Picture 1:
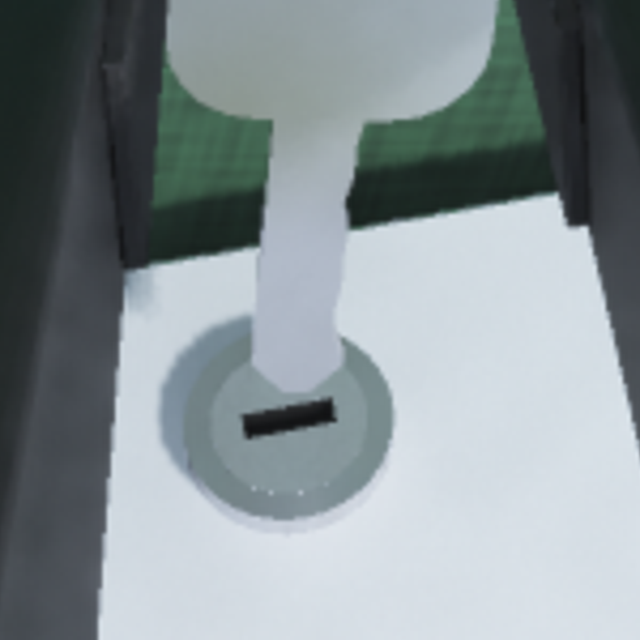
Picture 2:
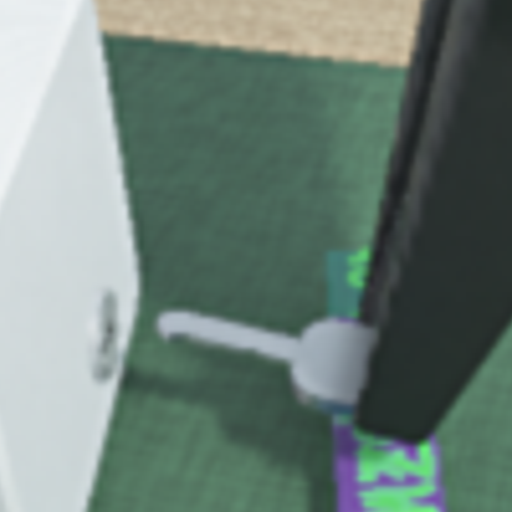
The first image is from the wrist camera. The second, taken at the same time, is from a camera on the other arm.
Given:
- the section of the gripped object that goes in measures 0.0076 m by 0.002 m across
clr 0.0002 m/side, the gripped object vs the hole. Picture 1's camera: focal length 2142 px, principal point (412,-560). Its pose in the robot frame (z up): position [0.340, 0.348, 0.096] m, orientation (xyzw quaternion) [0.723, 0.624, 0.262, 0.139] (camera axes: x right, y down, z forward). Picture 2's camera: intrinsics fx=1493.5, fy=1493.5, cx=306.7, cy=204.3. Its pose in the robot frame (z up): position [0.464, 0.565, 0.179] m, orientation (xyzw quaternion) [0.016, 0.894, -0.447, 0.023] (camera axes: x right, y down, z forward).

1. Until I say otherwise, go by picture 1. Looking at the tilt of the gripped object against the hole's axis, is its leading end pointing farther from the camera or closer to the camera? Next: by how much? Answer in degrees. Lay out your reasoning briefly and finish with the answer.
Leading end at (295,382)
30 mm back along its center line: (324,83)
If it were straight, that would be at (282,141)
The difference has a component of 61.0 px farther from the camera
At about 10.48 px/mm, that's 61.0 / 10.48 = 5.8 mm
Its rear end leans asin(5.8 / 30) = 11° that way, so its leading end points closer to the camera
So: 11° closer

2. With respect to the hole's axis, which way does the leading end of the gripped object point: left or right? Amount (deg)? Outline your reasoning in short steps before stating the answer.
Leading end at (295,382)
30 mm back along its center line: (324,83)
If it were straight, that would be at (282,141)
The difference has a component of 44.9 px right
At about 13.11 px/mm, that's 44.9 / 13.11 = 3.4 mm
Its rear end leans asin(3.4 / 30) = 7° that way, so its leading end points left
So: 7° left

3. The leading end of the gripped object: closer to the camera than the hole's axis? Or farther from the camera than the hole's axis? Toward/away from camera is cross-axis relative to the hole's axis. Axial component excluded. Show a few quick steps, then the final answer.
Picture 1: leading end at (295,382), hole at (289,418)
Picture 2: leading end at (158,322), hole at (108,334)
Let g be the gap along the axis, d the offset away from picture 1's camera, and s the offset to the right in picture 1
s ≈ 0.7 mm
In picture 1 it looks 2.7 mm out along the axis: 0.54 g + 0.84 d = 2.7
In picture 2 it looks 9.5 mm out along the axis: 0.97 g + 0.13 d - 0.18 s = 9.5
Solving: g = 10.4 mm, d = -3.5 mm
So: closer
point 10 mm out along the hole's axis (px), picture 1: (285,347)
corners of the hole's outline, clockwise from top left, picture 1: (241,415), (332,397), (336,422), (245,440)
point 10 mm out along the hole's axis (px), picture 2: (159,335)
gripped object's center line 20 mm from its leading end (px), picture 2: (258,346)
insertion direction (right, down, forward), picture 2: [-1.00, 0.00, 0.09]
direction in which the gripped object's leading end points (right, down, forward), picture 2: [-0.97, -0.23, 0.09]
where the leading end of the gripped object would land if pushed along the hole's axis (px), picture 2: (106,321)
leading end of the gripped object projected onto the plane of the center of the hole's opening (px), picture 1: (298,455)
